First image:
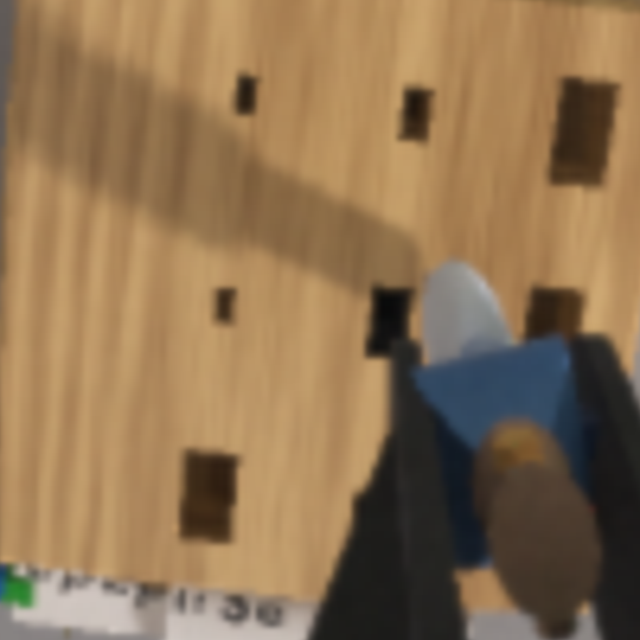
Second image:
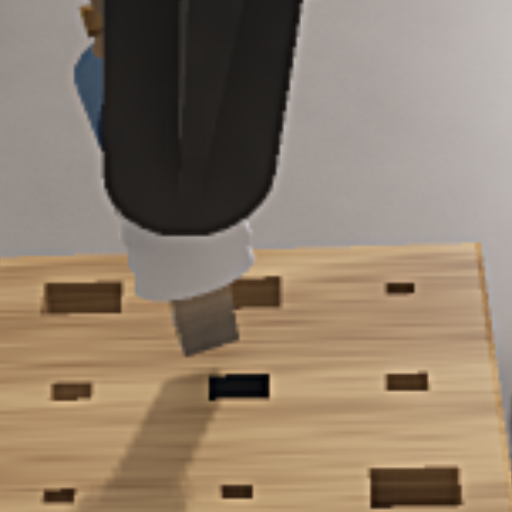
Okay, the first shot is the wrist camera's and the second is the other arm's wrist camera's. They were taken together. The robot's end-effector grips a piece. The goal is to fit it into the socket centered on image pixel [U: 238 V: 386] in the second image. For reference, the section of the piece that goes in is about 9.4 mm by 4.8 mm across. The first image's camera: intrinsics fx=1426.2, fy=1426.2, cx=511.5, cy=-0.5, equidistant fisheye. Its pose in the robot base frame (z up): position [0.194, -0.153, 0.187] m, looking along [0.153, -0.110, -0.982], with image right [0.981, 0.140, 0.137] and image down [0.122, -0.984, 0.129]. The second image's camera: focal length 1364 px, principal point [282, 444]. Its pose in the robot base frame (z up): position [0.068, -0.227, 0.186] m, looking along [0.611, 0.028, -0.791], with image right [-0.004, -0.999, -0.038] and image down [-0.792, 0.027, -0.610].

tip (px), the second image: [208, 339]
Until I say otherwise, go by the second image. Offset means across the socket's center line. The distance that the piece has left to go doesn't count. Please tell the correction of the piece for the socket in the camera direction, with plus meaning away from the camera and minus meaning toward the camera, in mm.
-7.4 mm
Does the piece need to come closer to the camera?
Yes.
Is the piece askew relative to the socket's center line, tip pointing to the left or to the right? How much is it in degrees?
right, 3°
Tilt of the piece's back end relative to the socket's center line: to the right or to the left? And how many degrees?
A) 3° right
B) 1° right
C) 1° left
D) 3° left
D
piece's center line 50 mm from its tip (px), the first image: [509, 457]
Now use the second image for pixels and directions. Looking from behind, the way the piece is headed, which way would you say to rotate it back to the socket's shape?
Clockwise.
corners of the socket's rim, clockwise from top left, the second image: [208, 375], [269, 373], [268, 398], [208, 400]
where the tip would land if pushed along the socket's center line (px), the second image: [210, 355]
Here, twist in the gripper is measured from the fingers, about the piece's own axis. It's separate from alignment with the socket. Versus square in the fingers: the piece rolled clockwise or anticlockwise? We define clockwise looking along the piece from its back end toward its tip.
anticlockwise
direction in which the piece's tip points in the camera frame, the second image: [0.10, 0.61, 0.79]
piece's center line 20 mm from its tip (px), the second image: [189, 251]
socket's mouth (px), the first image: [389, 323]
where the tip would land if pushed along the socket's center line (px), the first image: [448, 293]
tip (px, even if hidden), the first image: [451, 303]
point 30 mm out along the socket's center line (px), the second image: [225, 253]
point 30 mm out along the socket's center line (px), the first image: [404, 420]
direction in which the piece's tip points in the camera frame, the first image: [-0.15, -0.07, 0.99]
